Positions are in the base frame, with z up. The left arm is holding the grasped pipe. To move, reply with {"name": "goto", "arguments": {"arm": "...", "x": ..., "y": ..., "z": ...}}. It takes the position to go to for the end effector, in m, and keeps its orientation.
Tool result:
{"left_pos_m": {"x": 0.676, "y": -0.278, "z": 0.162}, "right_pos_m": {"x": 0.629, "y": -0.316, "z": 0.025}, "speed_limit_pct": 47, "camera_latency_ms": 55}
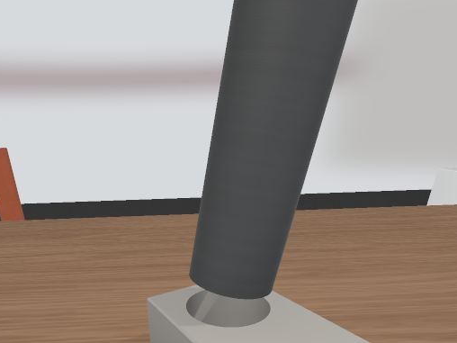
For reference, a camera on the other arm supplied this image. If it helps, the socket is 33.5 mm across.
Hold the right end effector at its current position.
{"name": "goto", "arguments": {"arm": "right", "x": 0.629, "y": -0.316, "z": 0.025}}

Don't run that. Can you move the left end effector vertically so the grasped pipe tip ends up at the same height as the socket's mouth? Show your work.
Now at {"x": 0.676, "y": -0.278, "z": 0.162}
Move by {"x": 0.000, "y": 0.000, "z": -0.011}
x: 0.676 + 0.000 = 0.676
y: -0.278 + 0.000 = -0.278
z: 0.162 - 0.011 = 0.151
=> {"name": "goto", "arguments": {"arm": "left", "x": 0.676, "y": -0.278, "z": 0.151}}
